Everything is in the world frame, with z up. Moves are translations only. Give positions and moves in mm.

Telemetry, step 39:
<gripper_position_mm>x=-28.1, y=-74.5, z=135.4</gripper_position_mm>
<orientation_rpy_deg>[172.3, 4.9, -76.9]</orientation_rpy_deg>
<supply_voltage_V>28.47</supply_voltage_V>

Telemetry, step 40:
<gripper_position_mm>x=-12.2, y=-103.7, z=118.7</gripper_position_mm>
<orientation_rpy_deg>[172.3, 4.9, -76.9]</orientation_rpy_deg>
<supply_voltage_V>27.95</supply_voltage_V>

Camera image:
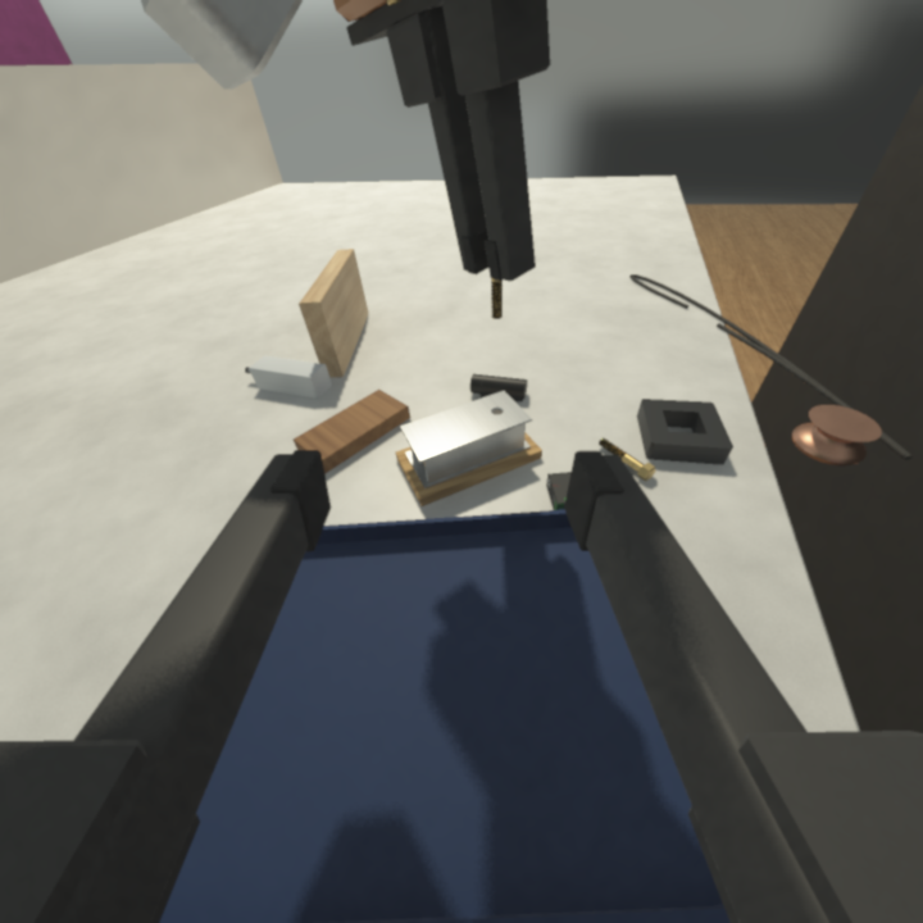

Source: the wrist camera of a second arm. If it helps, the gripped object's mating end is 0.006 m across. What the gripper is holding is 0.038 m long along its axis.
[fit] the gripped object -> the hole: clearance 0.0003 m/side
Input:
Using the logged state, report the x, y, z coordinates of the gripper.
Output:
x=-12.2, y=-103.7, z=118.7

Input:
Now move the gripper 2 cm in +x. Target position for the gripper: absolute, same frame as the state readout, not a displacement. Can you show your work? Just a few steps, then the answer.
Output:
Now at x=-12.2, y=-103.7, z=118.7
Move by x=20.0, y=0.0, z=0.0
x: -12.2 + 20.0 = 7.8
y: -103.7 + 0.0 = -103.7
z: 118.7 + 0.0 = 118.7
Answer: x=7.8, y=-103.7, z=118.7

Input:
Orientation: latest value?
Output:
[172.3, 4.9, -76.9]
